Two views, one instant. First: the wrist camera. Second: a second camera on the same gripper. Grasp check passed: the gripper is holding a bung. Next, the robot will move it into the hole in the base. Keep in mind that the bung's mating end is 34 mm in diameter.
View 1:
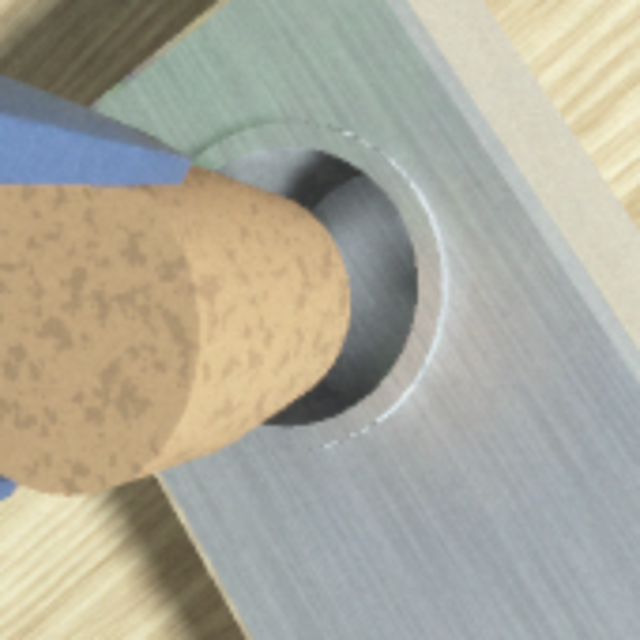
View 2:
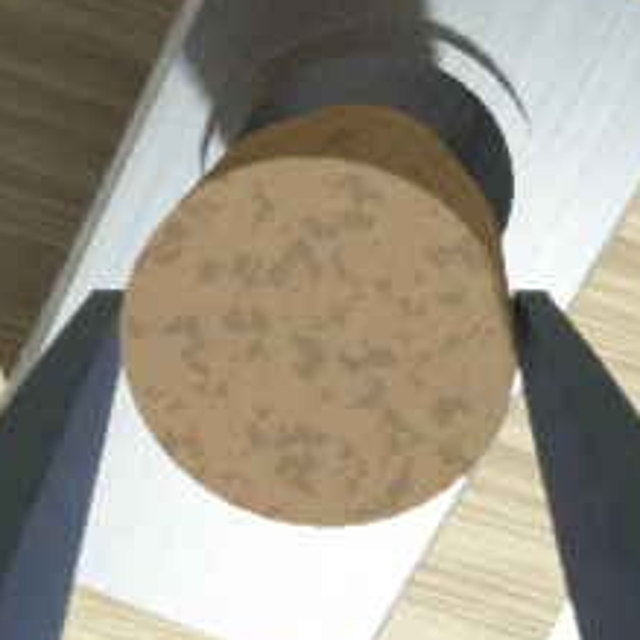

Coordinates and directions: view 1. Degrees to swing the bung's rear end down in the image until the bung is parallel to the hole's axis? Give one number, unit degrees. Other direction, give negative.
-4
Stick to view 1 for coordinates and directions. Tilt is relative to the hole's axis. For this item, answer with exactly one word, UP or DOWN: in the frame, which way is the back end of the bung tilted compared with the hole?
DOWN
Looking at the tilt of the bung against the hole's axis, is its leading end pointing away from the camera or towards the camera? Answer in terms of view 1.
towards
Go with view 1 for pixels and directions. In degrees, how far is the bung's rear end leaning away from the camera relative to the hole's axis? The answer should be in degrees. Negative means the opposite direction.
+6
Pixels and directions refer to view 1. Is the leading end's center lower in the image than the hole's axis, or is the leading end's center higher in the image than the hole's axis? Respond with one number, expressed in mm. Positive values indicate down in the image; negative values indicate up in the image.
+1.5
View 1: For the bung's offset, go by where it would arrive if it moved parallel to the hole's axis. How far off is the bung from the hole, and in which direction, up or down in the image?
1.5 mm down
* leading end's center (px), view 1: x=253, y=298
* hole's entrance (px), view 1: x=281, y=286
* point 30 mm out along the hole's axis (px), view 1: x=170, y=284
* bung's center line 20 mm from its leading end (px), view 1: x=160, y=311
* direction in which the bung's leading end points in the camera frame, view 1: [0.65, -0.09, 0.76]
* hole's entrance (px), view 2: x=370, y=191
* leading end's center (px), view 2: x=357, y=211
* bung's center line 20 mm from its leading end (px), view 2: x=339, y=271
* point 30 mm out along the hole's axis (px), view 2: x=381, y=296
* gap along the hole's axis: 6.5 mm
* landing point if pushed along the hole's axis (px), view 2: x=356, y=191
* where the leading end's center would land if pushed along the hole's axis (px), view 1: x=275, y=299
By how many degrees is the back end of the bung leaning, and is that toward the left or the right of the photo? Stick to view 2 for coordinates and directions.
7°, toward the left.
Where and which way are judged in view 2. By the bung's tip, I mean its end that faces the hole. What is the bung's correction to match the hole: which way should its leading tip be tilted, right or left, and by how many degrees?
Left, 7 degrees
